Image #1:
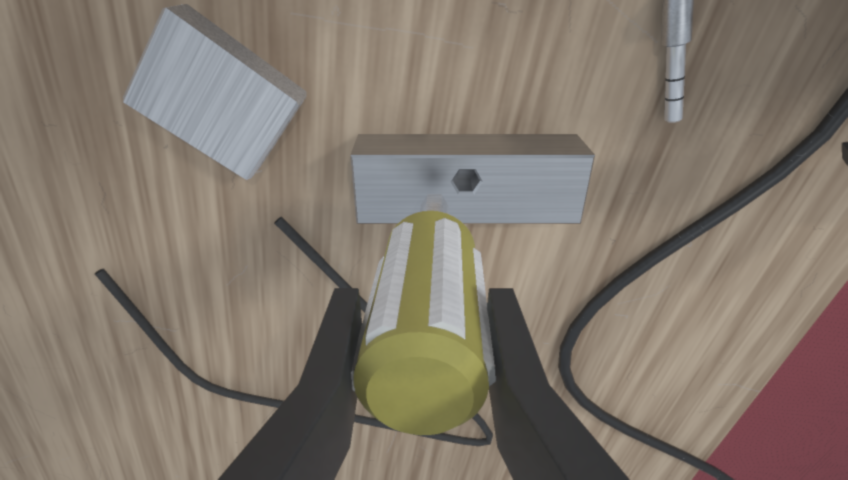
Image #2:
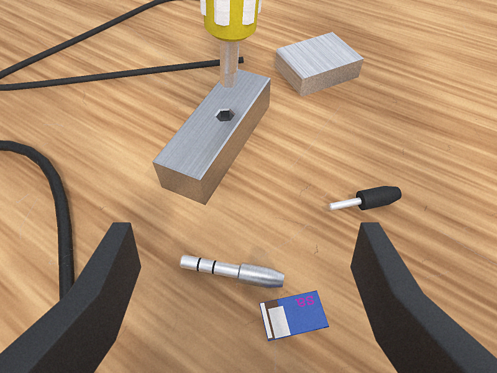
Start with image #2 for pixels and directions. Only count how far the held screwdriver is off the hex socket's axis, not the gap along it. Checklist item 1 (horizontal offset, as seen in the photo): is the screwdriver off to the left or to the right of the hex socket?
Right
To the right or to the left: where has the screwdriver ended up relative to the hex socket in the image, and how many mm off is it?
To the right, 3 mm
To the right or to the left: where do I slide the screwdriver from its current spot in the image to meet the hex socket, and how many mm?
To the left, 3 mm
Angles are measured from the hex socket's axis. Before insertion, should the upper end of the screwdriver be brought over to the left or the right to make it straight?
left
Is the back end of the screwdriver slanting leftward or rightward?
It slants rightward.
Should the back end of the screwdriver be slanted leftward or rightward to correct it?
It should be slanted leftward.
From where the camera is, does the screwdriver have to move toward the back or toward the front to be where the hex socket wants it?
front
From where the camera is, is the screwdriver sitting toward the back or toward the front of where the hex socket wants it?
back
